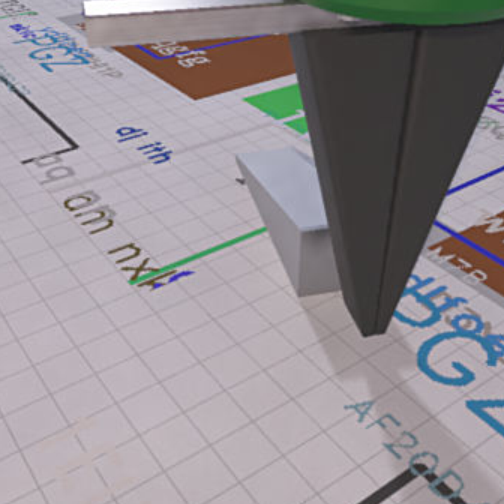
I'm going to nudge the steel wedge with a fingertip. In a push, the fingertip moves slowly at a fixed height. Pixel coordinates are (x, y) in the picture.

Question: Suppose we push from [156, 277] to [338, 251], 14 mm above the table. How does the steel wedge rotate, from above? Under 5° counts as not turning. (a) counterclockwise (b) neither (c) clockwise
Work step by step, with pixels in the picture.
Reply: In the picture, it goes mostly right.
The center of mass is at [303, 212]. Projected to the push's height, it's at [304, 200].
The push's line passes below the center of mass.
Pushing right, below the center of mass, turns it counterclockwise.
Answer: a
